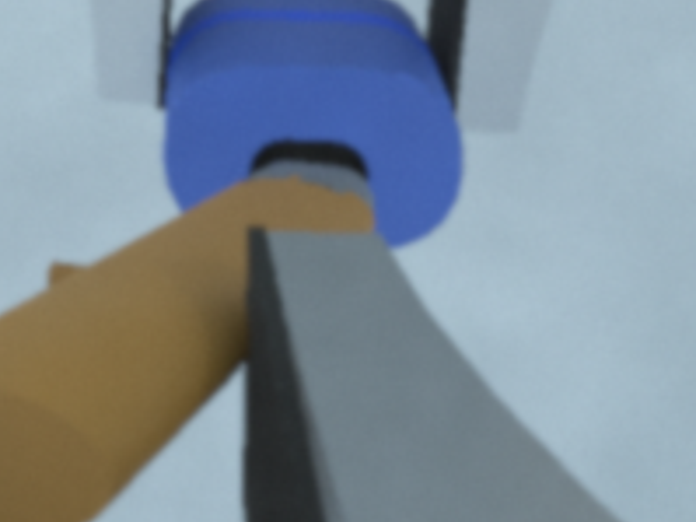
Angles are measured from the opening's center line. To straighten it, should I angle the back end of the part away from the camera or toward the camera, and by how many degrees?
Away from the camera, 18.2 degrees

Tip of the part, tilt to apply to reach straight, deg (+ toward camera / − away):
18.2°

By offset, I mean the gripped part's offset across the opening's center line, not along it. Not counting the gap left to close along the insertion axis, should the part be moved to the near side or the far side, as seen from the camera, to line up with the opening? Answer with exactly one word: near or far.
far

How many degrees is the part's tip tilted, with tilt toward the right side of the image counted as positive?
11.6°

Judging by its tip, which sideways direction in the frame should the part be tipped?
Left

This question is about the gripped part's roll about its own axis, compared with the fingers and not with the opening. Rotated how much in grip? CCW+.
-3.4°

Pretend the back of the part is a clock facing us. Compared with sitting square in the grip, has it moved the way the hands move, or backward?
It has moved the way the hands move, 3.4°.

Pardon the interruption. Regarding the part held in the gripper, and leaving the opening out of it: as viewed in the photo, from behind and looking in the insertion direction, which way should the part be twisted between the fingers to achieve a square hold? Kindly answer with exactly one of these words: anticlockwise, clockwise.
anticlockwise
